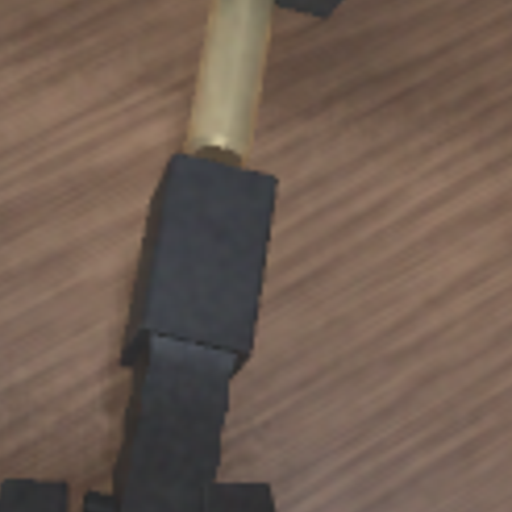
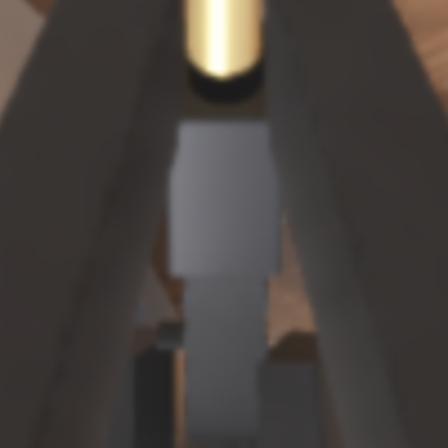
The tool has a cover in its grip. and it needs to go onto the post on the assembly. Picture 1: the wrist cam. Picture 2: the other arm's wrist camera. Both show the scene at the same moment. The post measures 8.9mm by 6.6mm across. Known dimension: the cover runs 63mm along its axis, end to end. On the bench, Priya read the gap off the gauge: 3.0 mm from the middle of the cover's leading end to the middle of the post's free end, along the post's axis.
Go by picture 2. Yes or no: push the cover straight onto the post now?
Yes. It's lined up and straight, so slide it straight on.
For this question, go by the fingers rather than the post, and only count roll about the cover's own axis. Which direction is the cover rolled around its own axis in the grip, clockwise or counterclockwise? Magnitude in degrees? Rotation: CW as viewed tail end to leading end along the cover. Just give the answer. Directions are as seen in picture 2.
clockwise, 10°
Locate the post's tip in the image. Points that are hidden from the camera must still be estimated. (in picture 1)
(216, 160)
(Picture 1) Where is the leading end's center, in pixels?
(212, 187)
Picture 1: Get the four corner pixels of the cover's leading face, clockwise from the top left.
(173, 149), (281, 175), (249, 222), (149, 199)
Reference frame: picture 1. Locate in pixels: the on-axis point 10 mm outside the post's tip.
(201, 248)
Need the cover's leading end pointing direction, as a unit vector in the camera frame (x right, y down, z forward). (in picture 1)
[0.18, -0.88, 0.44]
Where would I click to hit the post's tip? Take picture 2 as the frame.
(224, 45)
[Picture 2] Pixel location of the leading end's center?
(225, 67)
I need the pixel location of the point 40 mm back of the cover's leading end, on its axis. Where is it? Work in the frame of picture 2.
(225, 372)
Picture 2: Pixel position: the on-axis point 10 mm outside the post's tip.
(224, 127)
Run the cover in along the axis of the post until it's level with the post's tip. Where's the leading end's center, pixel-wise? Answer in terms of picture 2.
(225, 43)
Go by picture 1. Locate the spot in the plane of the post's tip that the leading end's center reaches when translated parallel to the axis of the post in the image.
(217, 162)
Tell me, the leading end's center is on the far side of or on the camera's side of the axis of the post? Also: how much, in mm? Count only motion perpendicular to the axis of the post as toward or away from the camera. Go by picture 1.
0 mm
